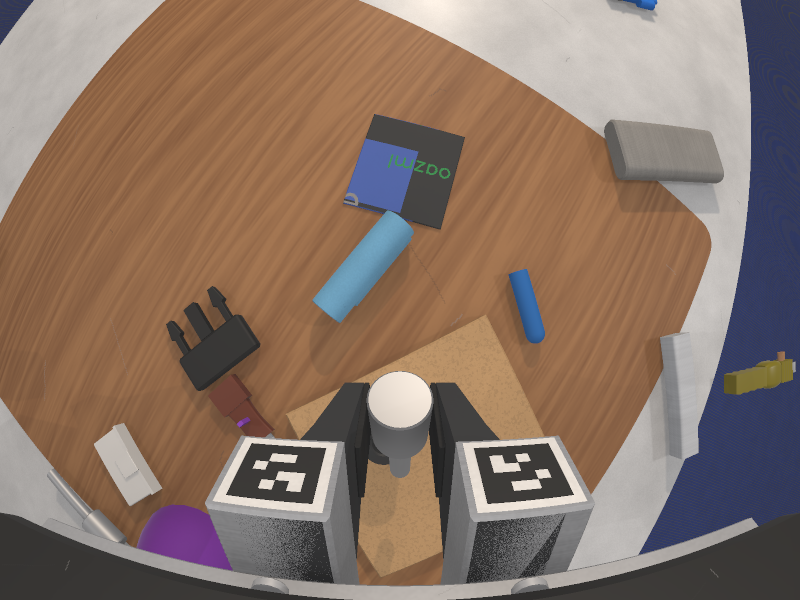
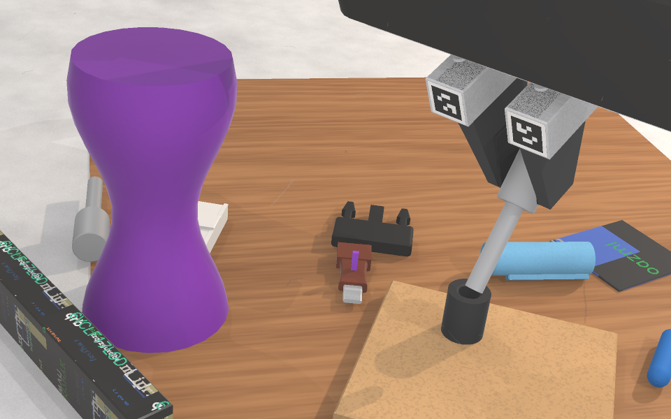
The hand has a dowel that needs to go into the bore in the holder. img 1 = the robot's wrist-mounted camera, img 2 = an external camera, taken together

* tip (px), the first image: (400, 468)
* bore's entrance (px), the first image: (383, 443)
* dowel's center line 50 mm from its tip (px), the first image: (400, 416)
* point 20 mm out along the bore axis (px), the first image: (382, 457)
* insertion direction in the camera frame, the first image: [-0.02, 0.11, 0.99]
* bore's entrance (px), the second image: (469, 291)
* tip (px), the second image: (473, 289)
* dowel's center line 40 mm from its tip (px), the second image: (518, 199)
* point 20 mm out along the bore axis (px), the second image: (477, 250)
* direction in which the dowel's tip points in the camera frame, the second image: [-0.43, 0.90, 0.04]
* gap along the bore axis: 8 mm
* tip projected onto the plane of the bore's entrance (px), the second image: (470, 305)
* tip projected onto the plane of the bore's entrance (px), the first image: (399, 462)

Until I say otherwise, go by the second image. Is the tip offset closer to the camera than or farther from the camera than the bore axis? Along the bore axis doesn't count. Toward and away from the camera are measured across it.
closer

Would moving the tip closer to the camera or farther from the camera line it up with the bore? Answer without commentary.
farther

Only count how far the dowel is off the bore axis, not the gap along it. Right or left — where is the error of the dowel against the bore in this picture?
Right

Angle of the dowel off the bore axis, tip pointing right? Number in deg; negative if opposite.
-15

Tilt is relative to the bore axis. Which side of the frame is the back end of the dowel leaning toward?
Right

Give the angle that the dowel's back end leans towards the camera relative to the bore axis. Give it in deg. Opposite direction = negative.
-31

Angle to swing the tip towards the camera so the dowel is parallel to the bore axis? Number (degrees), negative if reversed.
-31
